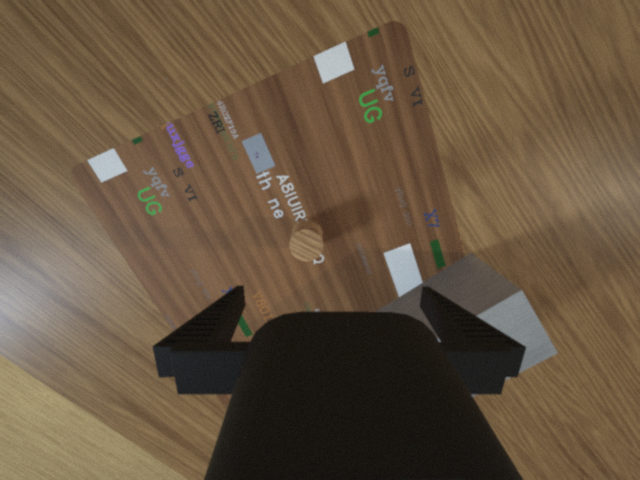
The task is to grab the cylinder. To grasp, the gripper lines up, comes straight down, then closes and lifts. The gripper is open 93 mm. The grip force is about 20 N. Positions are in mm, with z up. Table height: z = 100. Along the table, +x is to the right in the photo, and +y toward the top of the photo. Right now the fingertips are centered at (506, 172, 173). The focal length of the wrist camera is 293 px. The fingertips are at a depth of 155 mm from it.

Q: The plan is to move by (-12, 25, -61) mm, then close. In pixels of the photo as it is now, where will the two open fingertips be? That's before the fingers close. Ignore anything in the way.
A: (244, 219) and (378, 220)

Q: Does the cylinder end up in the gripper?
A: No.

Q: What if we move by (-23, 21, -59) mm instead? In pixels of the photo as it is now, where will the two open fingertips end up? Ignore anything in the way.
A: (227, 225) and (362, 227)

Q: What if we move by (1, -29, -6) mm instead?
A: (253, 335) and (413, 335)

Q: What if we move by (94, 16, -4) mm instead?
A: (423, 262) and (597, 264)

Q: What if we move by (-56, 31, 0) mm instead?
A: (124, 240) and (315, 241)

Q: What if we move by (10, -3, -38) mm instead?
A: (274, 270) and (416, 271)

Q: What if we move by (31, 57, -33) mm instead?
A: (305, 177) and (466, 179)

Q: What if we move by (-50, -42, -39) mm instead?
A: (189, 322) and (323, 322)

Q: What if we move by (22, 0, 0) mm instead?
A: (286, 295) and (461, 296)
